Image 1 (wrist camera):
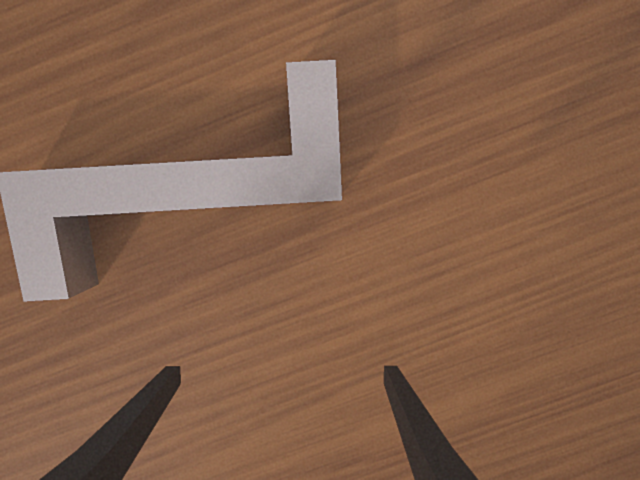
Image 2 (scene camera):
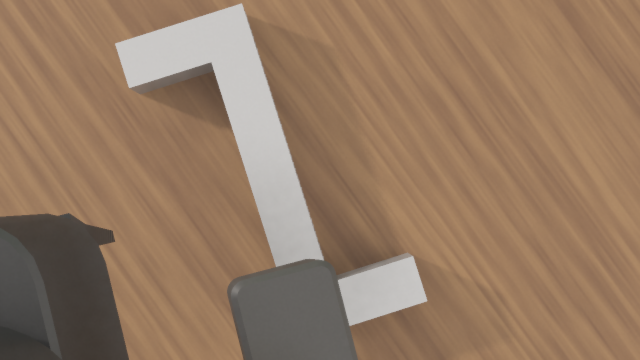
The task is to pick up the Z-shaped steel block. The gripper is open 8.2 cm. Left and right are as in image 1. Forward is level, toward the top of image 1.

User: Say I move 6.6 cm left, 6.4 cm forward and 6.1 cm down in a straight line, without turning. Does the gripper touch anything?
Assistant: Yes
